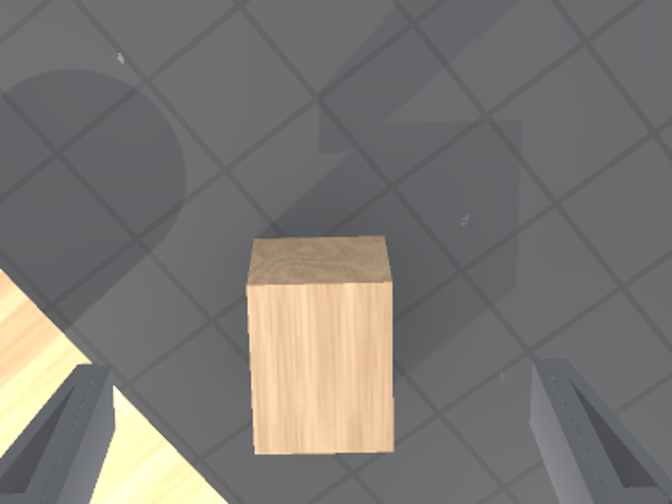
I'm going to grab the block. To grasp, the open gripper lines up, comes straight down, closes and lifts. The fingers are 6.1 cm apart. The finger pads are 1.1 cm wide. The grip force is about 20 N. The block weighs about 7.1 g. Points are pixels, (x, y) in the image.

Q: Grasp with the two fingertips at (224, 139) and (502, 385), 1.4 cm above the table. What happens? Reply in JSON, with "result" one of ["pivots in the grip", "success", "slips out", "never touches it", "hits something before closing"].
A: {"result": "slips out"}
